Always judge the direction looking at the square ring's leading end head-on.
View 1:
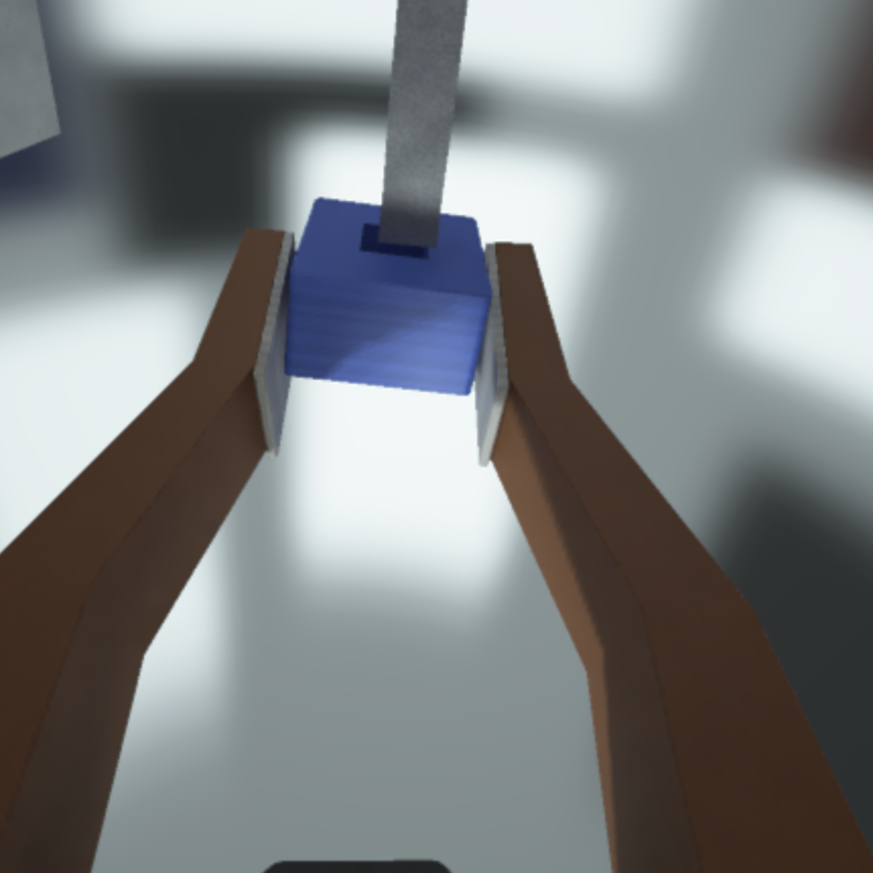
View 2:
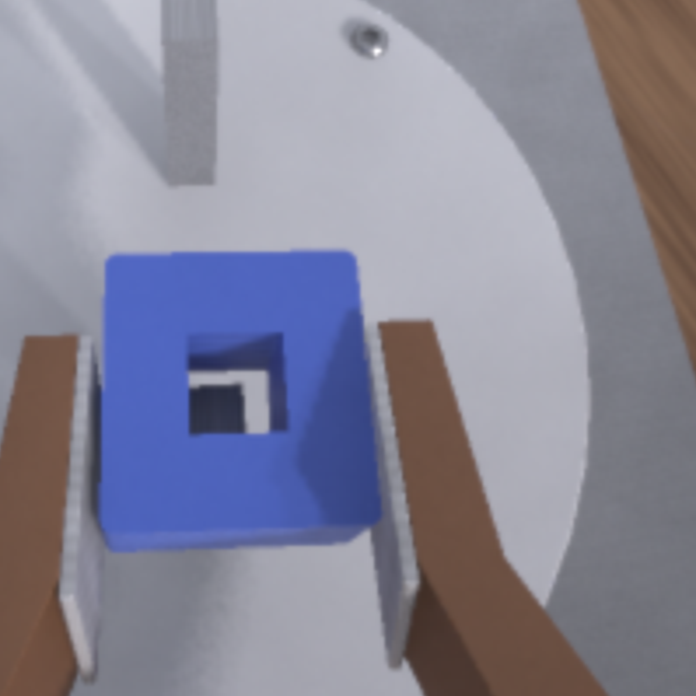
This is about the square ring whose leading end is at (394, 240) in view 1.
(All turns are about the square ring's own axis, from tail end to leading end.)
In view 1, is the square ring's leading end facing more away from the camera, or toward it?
Toward

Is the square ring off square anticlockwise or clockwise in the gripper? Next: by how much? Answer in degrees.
0°
